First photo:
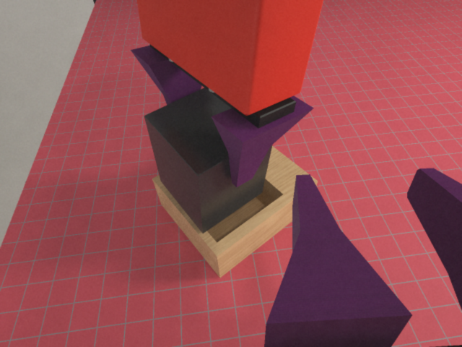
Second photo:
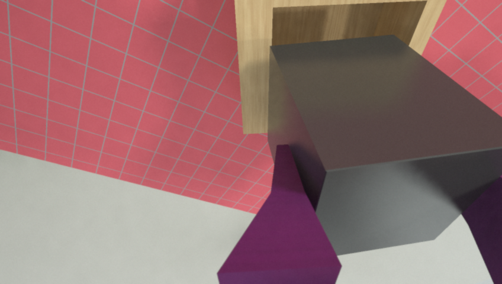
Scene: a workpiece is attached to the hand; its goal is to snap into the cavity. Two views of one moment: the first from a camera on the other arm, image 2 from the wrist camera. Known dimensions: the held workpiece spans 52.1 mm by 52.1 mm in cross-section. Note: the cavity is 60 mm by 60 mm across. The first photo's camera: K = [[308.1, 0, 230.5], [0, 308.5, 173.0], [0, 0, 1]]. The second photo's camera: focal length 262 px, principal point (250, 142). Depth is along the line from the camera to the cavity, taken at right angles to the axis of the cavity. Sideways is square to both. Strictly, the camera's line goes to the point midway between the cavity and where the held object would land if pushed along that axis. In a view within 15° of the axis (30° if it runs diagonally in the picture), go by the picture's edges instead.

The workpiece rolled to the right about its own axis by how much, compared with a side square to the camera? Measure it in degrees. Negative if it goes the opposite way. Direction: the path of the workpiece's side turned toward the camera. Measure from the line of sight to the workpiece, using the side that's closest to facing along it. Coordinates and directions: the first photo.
35
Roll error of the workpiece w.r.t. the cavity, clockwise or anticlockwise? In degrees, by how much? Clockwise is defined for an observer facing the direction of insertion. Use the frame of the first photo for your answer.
0°
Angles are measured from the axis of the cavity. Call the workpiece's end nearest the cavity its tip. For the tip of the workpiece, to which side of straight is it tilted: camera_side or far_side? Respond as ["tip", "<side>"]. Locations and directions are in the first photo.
["tip", "far_side"]
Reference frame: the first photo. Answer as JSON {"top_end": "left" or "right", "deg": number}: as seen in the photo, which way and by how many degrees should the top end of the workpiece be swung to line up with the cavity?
{"top_end": "left", "deg": 3}
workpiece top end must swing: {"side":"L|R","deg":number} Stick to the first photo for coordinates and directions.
{"side":"L","deg":3}
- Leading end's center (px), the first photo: (211, 187)
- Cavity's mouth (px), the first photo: (224, 190)
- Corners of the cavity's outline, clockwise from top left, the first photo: (168, 186), (231, 149), (283, 194), (216, 242)
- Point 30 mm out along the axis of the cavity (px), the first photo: (222, 162)
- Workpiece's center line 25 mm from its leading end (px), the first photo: (210, 166)
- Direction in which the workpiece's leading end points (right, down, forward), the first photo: [-0.04, 0.59, 0.81]
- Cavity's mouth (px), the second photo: (334, 73)
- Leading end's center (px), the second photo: (322, 93)
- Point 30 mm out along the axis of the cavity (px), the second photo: (356, 113)
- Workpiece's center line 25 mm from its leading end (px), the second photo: (342, 128)
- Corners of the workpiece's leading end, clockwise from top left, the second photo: (269, 45), (393, 34), (359, 128), (267, 139)
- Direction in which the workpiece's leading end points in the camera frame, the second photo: [-0.14, -0.69, 0.71]
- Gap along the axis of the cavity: 4.5 mm
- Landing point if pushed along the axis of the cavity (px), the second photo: (319, 88)
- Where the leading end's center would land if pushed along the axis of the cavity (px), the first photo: (211, 191)
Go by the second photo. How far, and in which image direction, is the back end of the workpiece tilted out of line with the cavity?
5° to the right
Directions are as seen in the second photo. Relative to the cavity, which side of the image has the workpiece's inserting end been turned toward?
Left
